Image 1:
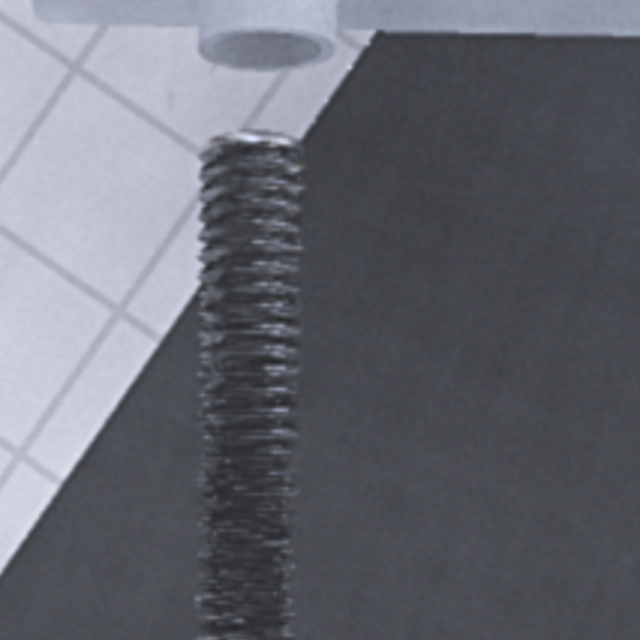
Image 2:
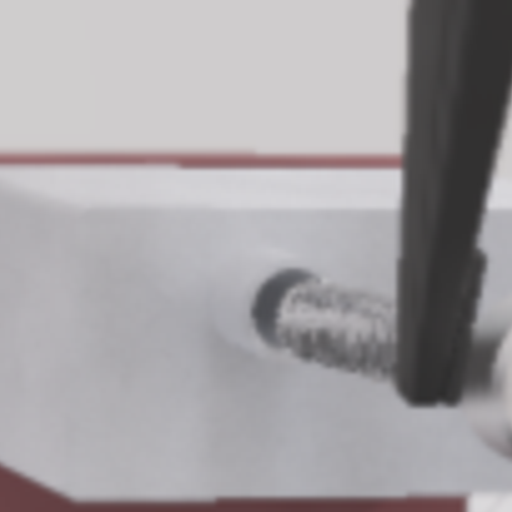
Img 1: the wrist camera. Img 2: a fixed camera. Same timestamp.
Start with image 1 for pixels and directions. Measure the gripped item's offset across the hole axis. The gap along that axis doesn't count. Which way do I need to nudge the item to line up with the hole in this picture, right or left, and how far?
Right, 1 mm

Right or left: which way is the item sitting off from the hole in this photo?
left

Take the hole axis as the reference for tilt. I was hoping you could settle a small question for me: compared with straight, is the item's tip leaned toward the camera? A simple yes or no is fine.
No

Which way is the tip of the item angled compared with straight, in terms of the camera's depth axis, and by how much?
Away from the camera, 2.2°
